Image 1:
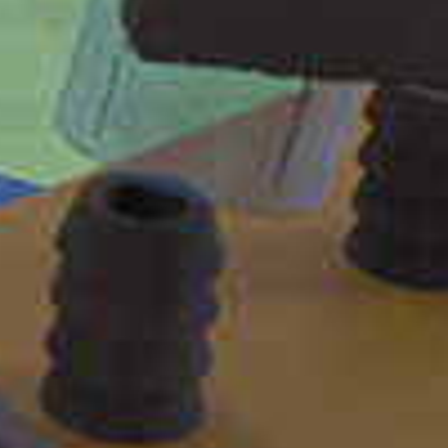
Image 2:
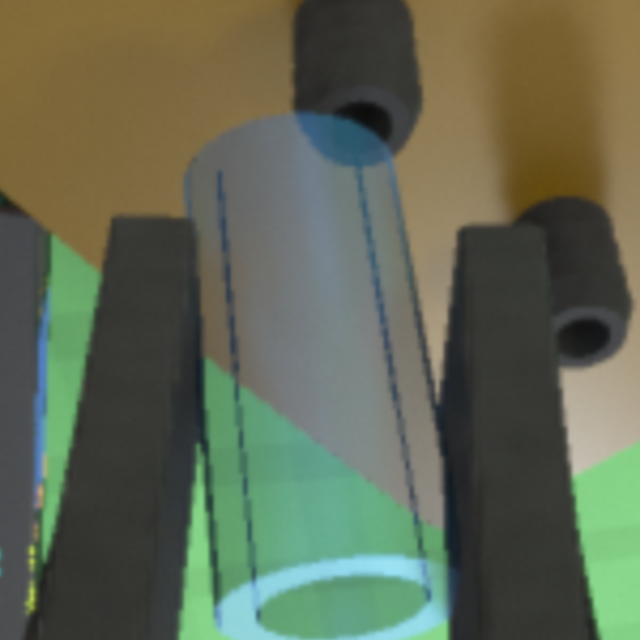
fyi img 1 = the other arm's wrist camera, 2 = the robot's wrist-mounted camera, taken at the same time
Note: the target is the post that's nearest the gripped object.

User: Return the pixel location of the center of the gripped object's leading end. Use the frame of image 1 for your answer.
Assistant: [185, 160]
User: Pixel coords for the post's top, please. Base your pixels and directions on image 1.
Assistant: [145, 200]
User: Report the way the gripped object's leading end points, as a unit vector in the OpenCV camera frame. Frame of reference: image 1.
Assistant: [-0.27, 0.94, 0.20]
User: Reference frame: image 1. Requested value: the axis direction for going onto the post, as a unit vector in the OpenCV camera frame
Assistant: [-0.08, 0.94, 0.32]
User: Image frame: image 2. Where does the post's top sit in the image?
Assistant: [360, 127]
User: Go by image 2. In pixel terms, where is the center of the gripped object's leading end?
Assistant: [289, 178]
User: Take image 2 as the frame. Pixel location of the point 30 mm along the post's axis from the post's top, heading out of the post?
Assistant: [382, 438]
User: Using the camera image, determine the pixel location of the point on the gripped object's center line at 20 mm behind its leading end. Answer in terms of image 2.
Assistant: [319, 422]
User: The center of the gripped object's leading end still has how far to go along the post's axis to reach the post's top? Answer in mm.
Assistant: 5 mm
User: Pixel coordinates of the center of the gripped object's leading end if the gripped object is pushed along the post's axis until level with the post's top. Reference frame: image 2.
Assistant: [288, 136]
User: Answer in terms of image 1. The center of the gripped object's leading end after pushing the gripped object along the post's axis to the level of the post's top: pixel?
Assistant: [175, 243]
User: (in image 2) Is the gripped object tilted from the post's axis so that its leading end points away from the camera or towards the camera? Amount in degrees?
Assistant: 12° towards
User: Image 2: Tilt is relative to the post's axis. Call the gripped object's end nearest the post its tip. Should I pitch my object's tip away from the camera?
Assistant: Yes.
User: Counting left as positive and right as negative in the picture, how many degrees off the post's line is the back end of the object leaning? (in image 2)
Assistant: -5°
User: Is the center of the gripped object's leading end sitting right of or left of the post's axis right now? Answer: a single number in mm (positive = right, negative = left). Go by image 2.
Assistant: -5
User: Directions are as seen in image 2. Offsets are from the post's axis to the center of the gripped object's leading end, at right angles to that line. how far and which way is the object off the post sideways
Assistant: 5 mm left
